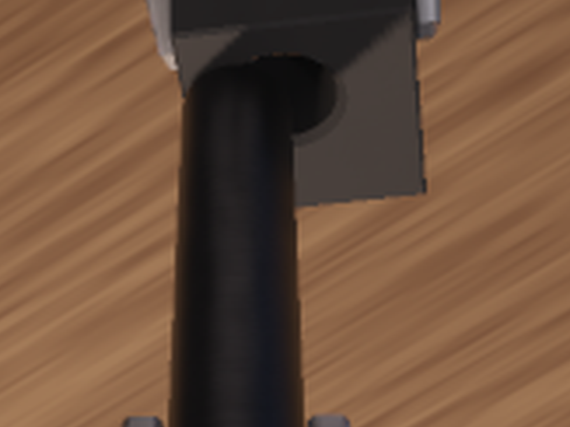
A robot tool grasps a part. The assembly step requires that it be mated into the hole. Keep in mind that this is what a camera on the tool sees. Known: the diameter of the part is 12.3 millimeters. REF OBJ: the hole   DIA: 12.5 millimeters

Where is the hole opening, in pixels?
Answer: (282,101)
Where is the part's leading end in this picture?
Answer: (236,112)
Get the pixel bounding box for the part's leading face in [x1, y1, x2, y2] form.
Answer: [181, 64, 291, 157]
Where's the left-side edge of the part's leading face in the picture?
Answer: (181,114)
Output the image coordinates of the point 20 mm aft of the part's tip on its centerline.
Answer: (236,218)
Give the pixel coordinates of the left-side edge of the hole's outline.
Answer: (227,104)
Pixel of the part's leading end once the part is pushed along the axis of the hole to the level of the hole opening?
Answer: (236,99)
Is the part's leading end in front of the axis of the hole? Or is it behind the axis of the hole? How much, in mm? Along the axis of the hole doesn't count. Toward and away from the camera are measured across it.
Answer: 0.6 mm in front
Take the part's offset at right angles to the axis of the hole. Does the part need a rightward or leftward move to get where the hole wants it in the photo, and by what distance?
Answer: Rightward, 5.2 mm
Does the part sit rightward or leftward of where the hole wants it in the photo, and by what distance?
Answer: Leftward, 5.2 mm
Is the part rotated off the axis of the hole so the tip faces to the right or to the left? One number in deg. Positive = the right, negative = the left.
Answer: 1
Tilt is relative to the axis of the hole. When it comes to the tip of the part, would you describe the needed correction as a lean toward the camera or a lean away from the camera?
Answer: Toward
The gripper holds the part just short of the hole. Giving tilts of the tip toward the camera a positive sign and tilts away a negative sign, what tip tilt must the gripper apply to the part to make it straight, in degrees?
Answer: +10°
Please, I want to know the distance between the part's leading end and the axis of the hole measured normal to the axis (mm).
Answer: 5.3
